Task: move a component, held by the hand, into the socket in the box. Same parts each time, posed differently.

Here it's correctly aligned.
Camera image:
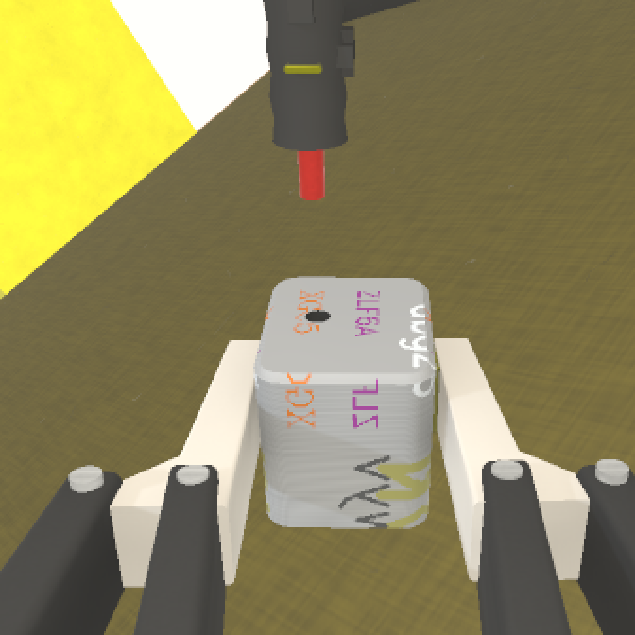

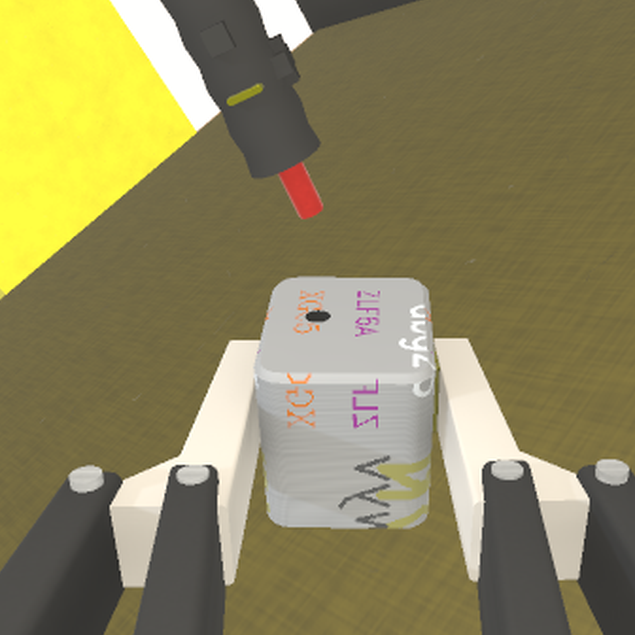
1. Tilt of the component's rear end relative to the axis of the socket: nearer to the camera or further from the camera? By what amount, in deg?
further, 2 deg
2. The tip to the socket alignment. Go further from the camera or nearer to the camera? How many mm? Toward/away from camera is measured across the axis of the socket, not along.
further, 5.8 mm

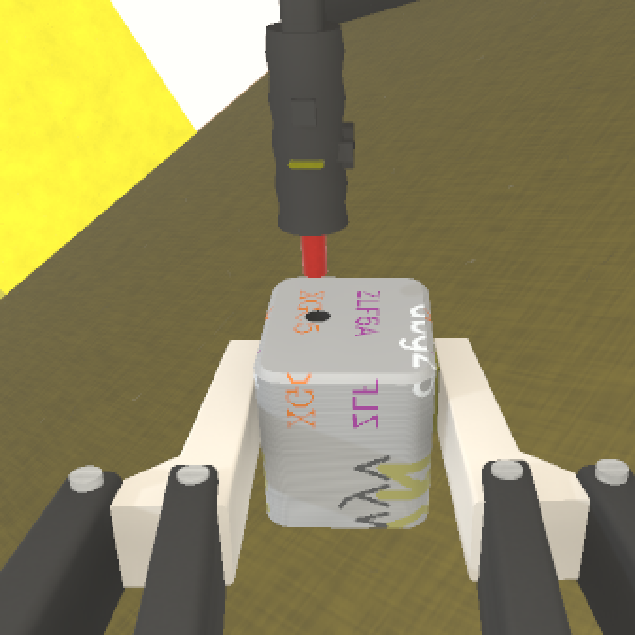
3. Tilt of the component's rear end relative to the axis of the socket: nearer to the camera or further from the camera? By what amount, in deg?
0 deg
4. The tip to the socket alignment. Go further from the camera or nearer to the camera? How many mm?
nearer, 0.1 mm

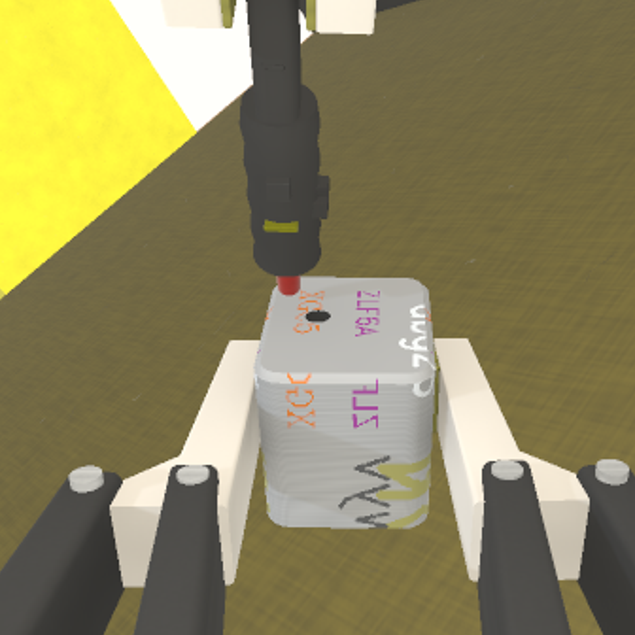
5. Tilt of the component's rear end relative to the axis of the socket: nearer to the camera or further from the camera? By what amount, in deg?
nearer, 22 deg
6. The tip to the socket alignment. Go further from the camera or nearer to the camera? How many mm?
nearer, 6.4 mm

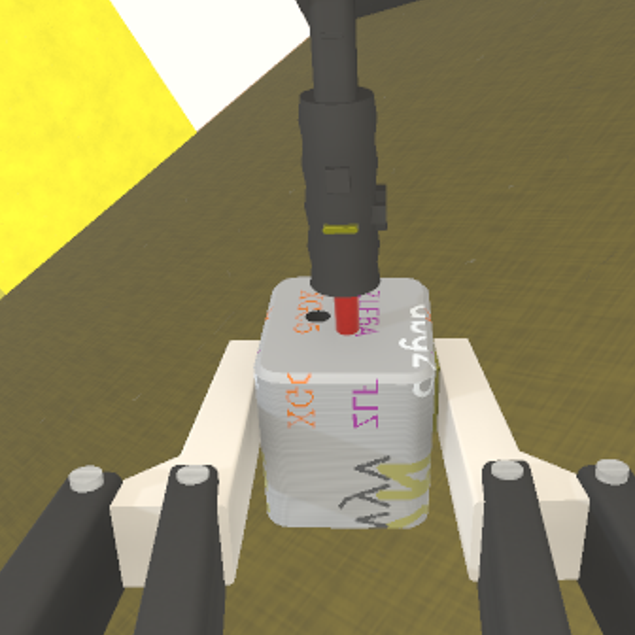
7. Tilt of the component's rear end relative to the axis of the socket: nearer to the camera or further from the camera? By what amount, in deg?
0 deg
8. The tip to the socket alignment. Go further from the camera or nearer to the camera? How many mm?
further, 5.6 mm

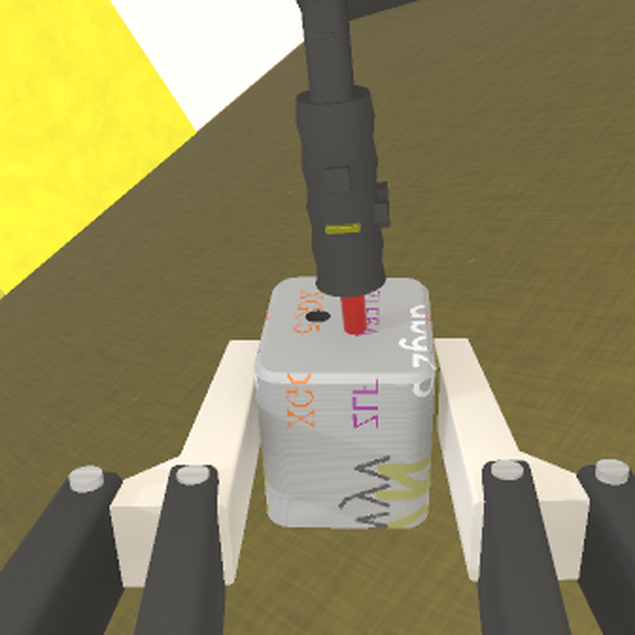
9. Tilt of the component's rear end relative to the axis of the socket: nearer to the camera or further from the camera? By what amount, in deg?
0 deg
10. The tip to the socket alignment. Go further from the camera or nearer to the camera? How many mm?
further, 5.6 mm

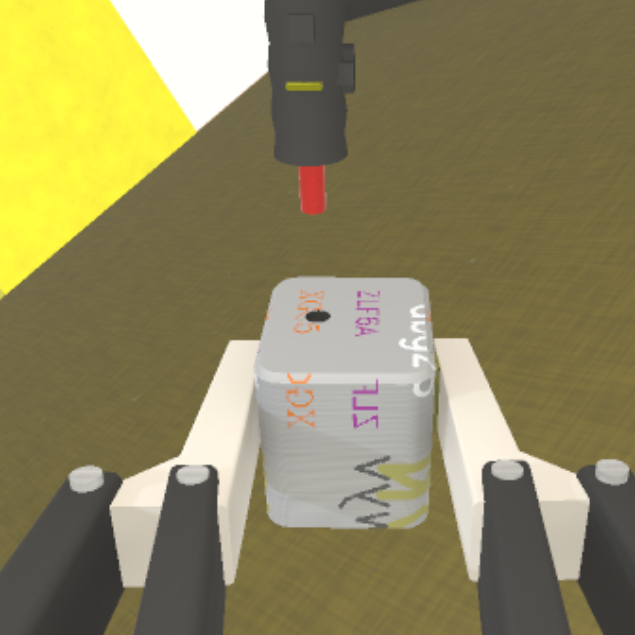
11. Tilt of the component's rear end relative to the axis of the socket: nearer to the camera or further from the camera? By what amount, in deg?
0 deg
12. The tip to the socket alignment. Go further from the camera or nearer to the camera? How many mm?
nearer, 0.1 mm
